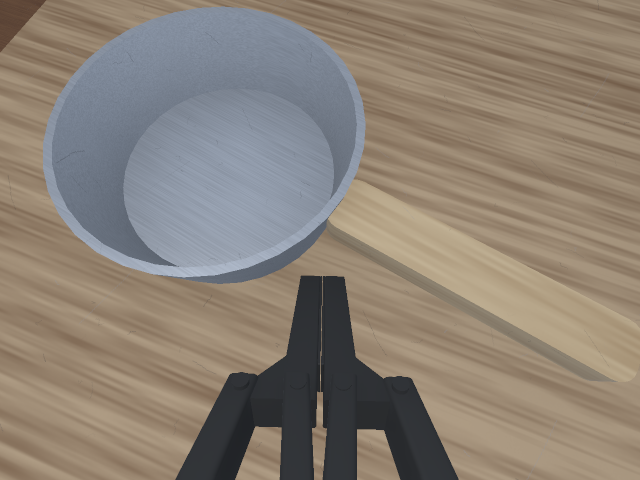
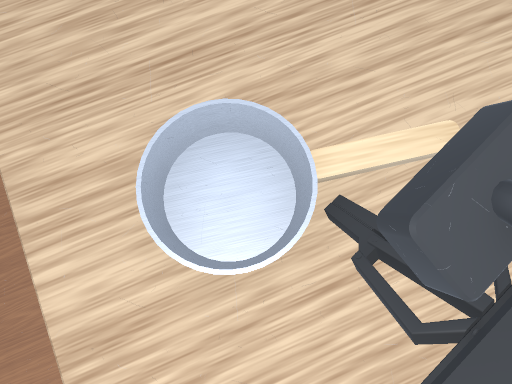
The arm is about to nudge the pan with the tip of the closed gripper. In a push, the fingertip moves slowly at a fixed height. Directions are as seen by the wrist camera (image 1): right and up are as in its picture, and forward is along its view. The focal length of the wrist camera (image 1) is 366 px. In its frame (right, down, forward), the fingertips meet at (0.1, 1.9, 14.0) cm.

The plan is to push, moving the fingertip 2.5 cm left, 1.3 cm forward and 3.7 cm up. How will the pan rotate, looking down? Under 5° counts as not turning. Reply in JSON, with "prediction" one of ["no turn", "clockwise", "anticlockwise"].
{"prediction": "no turn"}
